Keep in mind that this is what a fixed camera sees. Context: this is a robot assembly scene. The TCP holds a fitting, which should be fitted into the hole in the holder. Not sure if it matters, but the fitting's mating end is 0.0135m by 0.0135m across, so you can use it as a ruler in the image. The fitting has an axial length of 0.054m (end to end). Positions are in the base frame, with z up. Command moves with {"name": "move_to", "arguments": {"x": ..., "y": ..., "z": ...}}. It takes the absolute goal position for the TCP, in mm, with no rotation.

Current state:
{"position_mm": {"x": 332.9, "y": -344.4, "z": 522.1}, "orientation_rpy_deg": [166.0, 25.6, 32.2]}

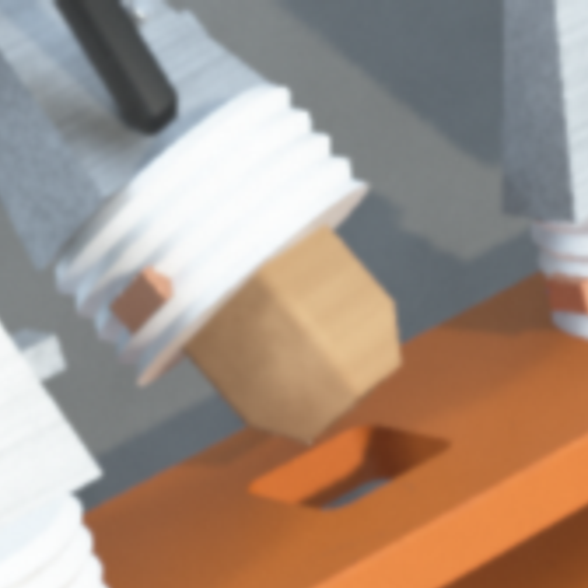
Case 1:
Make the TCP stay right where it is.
{"name": "move_to", "arguments": {"x": 332.9, "y": -344.4, "z": 522.1}}
